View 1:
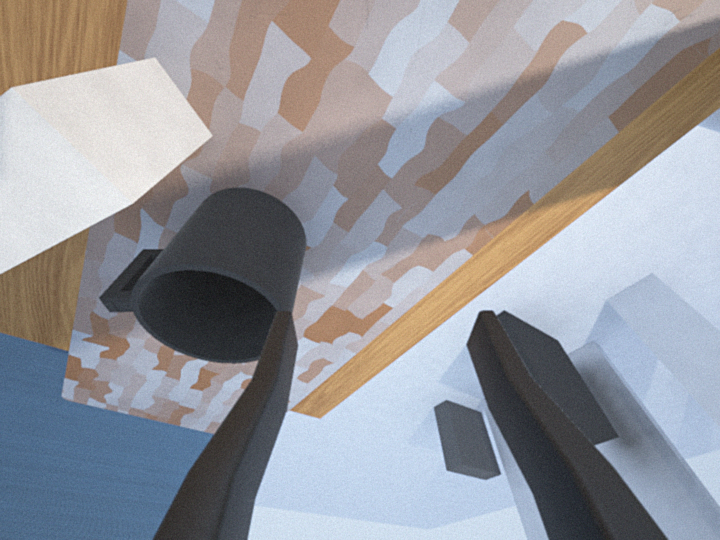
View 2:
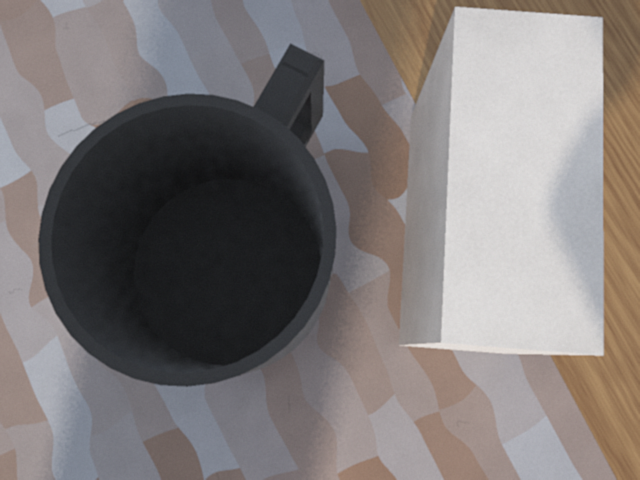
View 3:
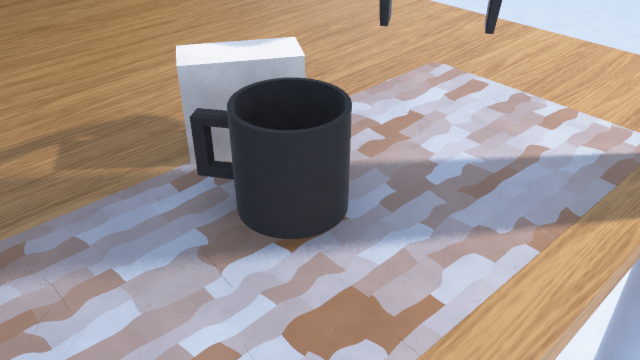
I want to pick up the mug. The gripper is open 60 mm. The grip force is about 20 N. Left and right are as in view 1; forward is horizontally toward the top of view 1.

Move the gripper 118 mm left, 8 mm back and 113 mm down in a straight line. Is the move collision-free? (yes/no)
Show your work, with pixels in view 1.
Path of the gripper's tip: (384, 329) to (185, 199)
Height above the table: 122 mm to 10 mm
After 61 mm, a finger hits the mug at (216, 273).
Answer: no
